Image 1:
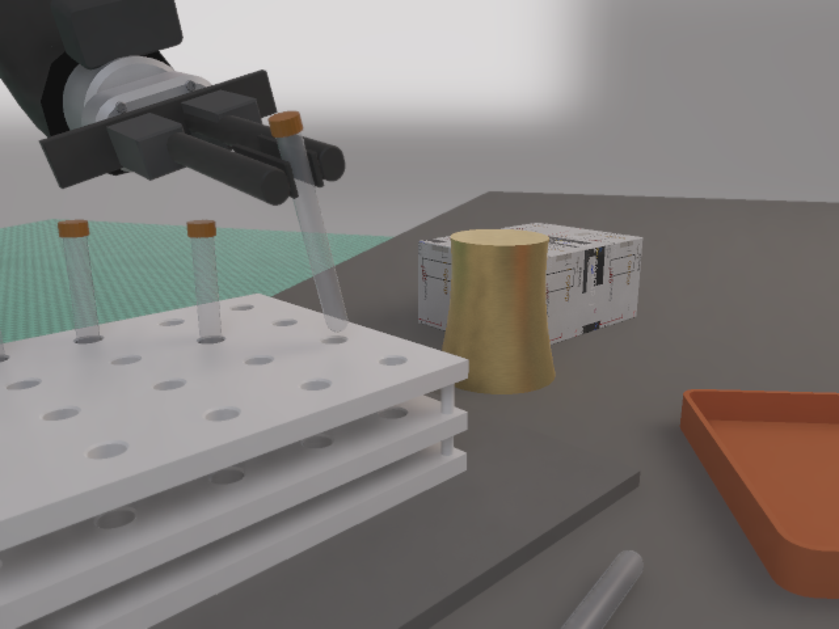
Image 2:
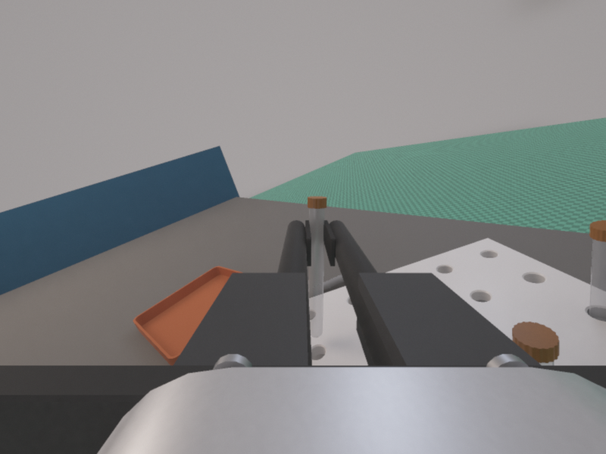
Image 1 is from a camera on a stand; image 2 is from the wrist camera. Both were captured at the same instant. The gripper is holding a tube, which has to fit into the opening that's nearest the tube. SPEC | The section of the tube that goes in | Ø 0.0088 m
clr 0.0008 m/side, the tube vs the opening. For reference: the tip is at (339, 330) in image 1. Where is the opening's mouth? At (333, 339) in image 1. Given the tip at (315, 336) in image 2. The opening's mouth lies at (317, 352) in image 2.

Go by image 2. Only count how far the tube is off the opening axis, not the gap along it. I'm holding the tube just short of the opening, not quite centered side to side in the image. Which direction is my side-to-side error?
Rightward.

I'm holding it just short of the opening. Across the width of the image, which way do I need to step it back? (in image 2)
To the left.

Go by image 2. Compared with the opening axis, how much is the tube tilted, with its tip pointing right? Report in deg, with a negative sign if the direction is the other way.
-18.0

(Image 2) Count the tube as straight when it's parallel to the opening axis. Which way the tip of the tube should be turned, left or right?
It should be turned to the right.

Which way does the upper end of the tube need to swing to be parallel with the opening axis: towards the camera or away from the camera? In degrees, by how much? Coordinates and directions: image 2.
Towards, 3.8°

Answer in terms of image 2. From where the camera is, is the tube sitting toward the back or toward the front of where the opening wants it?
back
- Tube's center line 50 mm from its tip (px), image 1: (309, 216)
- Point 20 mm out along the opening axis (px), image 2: (307, 326)
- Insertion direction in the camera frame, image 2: [0.29, 0.91, 0.31]
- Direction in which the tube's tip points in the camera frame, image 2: [0.00, 0.98, 0.20]
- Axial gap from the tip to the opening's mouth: 6 mm
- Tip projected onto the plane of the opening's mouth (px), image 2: (318, 343)
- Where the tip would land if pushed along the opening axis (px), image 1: (339, 344)

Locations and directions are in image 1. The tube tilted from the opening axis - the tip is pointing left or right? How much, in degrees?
Right, 10.7°
